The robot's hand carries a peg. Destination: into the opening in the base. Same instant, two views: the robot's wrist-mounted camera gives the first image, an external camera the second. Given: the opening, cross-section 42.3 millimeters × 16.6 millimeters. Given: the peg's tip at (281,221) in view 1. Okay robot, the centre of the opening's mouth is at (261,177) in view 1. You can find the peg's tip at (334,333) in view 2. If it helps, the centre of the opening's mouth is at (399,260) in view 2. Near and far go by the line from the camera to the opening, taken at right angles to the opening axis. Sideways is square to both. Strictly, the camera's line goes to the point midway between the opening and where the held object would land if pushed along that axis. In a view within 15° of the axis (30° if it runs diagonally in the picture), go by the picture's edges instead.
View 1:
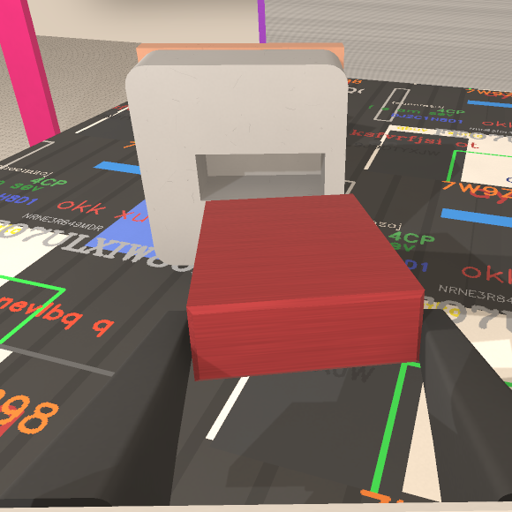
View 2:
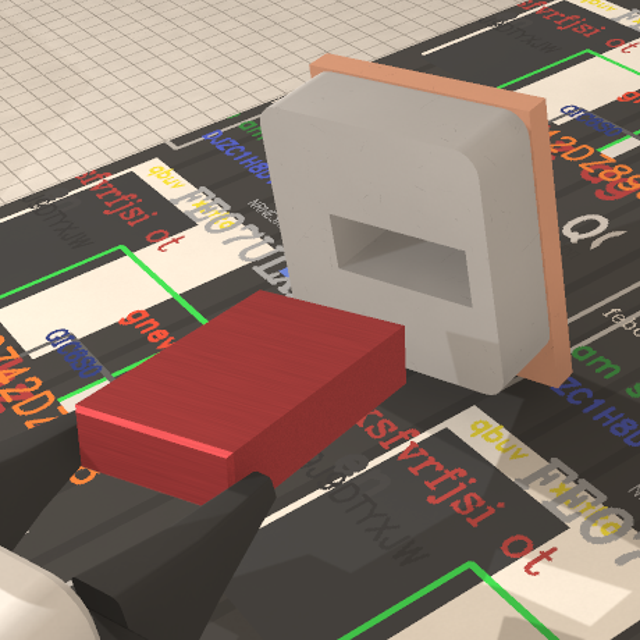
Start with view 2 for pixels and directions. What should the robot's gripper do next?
Tilt the peg's tail end 4° toward the bottom of the picture and 11° to the far side, pivoting on its leading end. Move the peg 3 mm toward the top of the picture and 6 mm to the far side. Then push it straight in.
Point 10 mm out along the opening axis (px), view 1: (260,190)
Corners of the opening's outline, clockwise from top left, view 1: (195,154), (325,153), (324,198), (200,200)
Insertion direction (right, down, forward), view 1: [-0.05, -0.53, 0.85]
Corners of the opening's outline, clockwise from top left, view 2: (329,213), (465,251), (472,308), (338,268)
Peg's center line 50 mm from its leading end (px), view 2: (195,431)
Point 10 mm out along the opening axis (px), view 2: (375,280)
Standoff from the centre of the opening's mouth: 34 mm
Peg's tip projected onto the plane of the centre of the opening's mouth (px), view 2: (420,260)
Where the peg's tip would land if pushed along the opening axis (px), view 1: (281,172)
